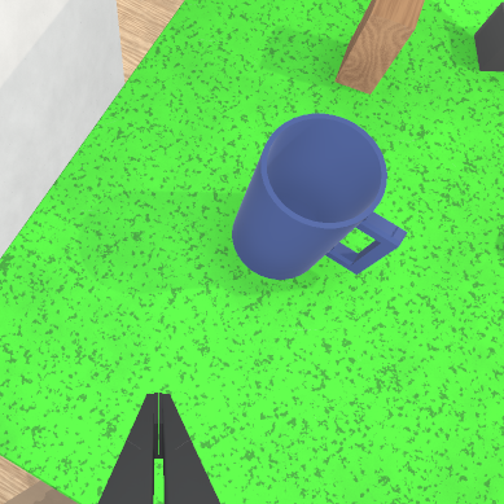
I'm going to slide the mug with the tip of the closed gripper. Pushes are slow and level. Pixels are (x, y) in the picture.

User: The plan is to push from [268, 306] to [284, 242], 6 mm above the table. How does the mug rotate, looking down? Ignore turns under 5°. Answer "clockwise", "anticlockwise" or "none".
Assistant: none
